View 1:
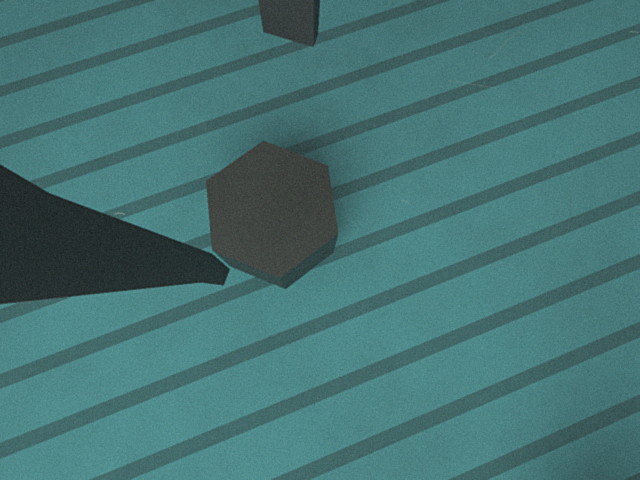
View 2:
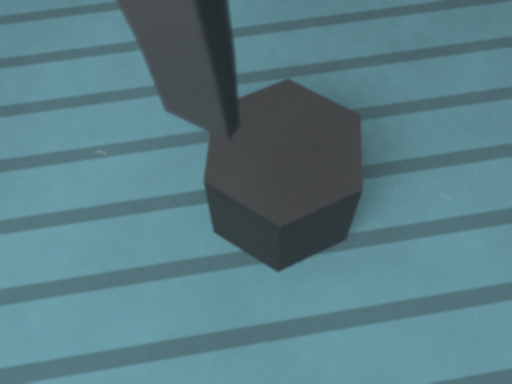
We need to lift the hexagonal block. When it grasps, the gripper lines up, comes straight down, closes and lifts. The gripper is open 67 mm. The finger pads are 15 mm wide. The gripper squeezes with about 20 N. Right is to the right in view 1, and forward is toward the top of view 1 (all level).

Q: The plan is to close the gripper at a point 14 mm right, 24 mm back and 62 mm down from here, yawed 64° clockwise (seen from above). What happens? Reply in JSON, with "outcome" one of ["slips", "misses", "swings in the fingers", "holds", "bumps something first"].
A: {"outcome": "slips"}
